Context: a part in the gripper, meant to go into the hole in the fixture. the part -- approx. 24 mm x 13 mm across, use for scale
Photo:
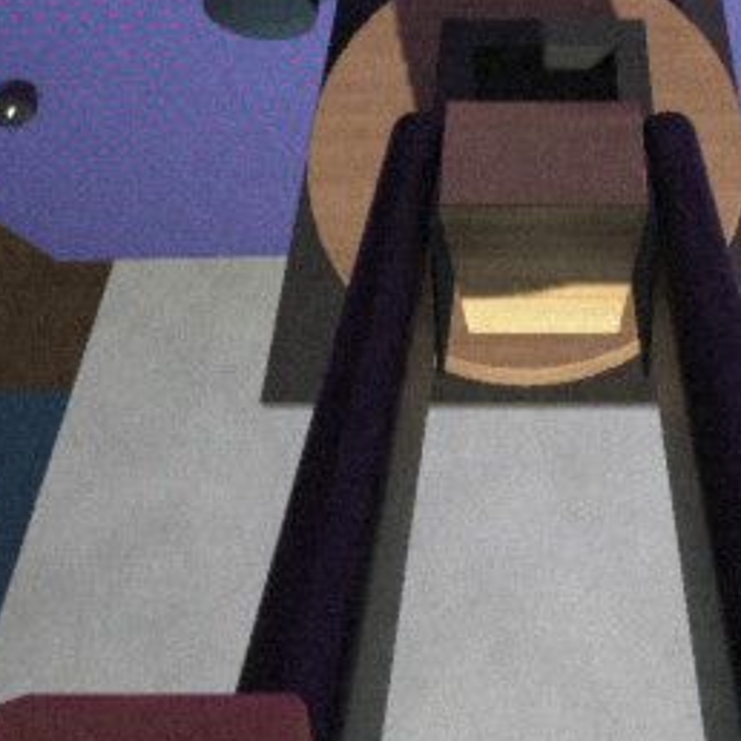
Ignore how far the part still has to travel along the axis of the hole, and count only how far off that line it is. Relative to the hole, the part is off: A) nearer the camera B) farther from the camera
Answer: A
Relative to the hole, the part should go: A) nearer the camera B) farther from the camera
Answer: B
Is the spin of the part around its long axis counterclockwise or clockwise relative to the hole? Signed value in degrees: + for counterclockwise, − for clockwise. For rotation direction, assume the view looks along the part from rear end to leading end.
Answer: 0
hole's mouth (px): [543, 87]
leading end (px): [543, 290]
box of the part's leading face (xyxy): [469, 250, 617, 333]
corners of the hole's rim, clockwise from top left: [471, 46], [615, 45], [621, 131], [465, 131]
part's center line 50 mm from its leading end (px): [543, 168]
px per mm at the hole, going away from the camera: 4.5
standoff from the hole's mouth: 2 mm
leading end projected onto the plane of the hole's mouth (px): [543, 294]
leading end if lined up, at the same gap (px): [543, 83]
